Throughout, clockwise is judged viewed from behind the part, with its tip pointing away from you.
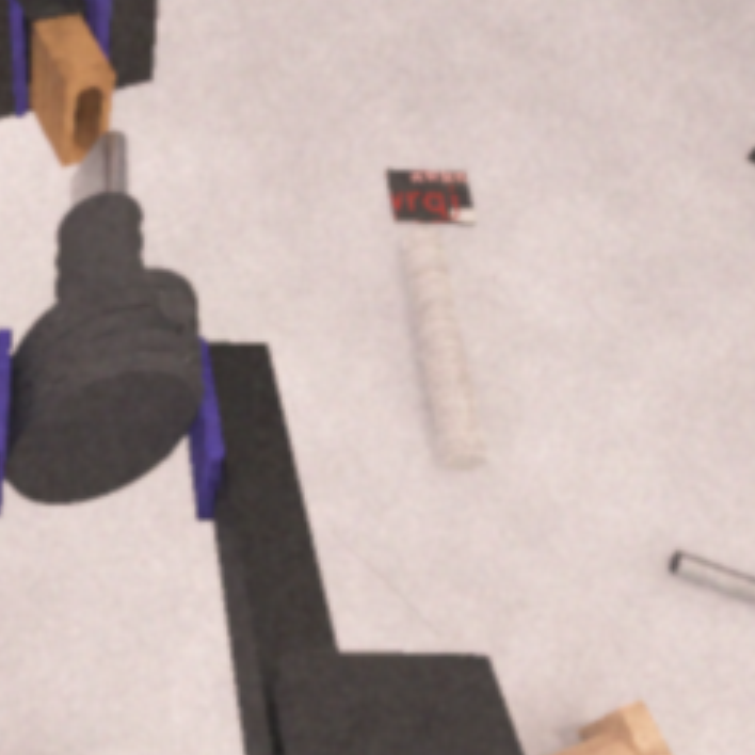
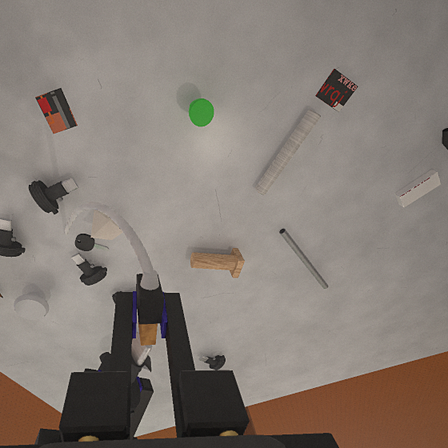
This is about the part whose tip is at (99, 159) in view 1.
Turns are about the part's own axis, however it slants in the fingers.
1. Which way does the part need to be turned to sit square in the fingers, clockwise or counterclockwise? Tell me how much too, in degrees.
counterclockwise, 23°

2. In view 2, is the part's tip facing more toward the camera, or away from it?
toward

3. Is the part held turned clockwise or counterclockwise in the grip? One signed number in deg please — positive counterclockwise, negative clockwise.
-23
